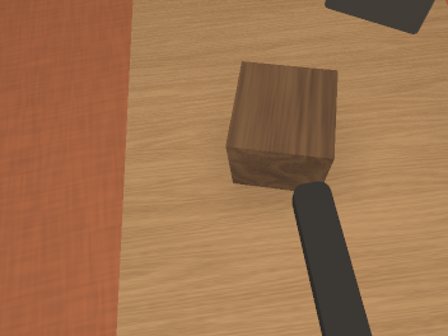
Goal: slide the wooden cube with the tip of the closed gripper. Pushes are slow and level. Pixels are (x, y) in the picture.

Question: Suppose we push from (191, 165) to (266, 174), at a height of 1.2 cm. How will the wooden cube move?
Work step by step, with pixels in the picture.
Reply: In the picture, it goes mostly right.
The center of mass is at (282, 130). Projected to the push's height, it's at (280, 143).
The push's line passes below the center of mass.
Pushing right, below the center of mass, turns it counterclockwise.
Answer: It slides, and turns counterclockwise by about 30° (seen from above).
